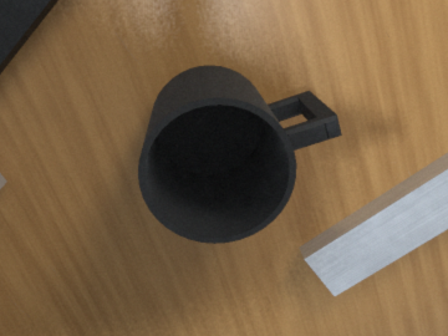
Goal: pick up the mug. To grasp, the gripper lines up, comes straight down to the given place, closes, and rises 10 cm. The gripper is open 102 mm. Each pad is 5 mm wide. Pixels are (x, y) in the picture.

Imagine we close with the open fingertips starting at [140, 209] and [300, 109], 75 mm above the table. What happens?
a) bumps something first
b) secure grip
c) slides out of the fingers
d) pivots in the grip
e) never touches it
b
